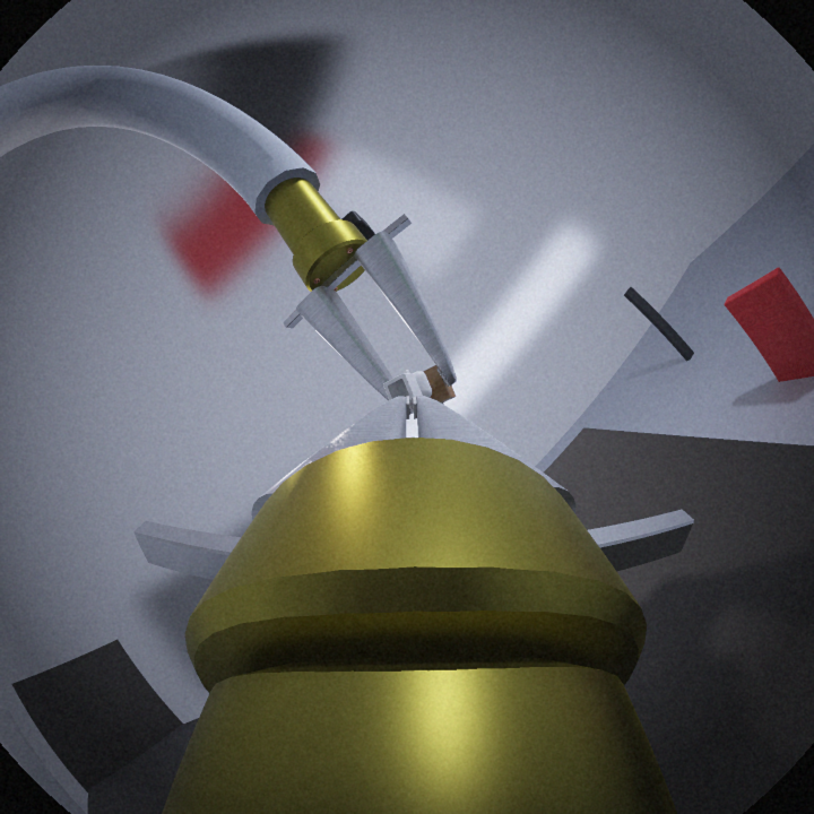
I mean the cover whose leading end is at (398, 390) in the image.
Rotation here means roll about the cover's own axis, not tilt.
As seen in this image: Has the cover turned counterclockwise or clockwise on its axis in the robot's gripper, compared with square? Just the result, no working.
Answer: clockwise
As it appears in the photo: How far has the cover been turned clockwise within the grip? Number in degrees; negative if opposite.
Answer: 11
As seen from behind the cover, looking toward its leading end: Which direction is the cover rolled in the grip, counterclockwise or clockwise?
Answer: counterclockwise
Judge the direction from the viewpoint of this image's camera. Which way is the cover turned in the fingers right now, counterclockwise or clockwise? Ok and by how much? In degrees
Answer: clockwise, 11°
